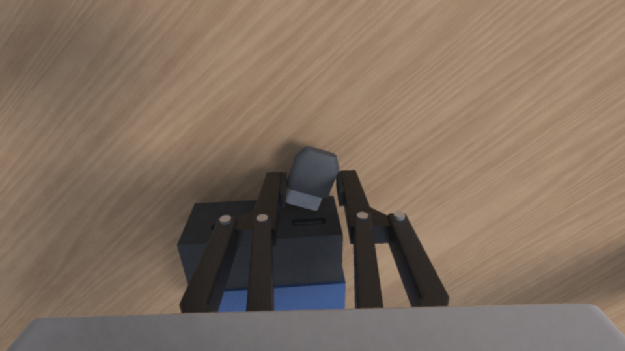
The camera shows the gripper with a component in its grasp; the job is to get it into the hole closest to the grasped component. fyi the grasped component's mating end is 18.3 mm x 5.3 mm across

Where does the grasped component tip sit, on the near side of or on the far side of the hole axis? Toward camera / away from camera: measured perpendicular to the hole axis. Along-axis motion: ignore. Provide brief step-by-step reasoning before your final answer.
Tip at (301, 204), hole at (308, 221)
Gap along the axis ≈ 5.0 mm
Pushed straight in, it lands at (302, 212)
Its miss has a component of 9.5 px to the far side
Scale that way ≈ 1.09 px/mm
Offset = 9.5 / 1.09 = 8.7 mm
Final answer: far side

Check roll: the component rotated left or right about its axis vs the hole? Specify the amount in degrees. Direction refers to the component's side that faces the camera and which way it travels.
3 degrees left

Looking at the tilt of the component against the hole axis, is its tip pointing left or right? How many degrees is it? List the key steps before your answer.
Tip at (301, 204)
30 mm back along its center line: (319, 157)
If it were straight, that would be at (299, 155)
The difference has a component of 19.5 px right
At about 1.97 px/mm, that's 19.5 / 1.97 = 9.9 mm
Its back end leans asin(9.9 / 30) = 19° that way, so its tip points left
Final answer: 19 degrees left
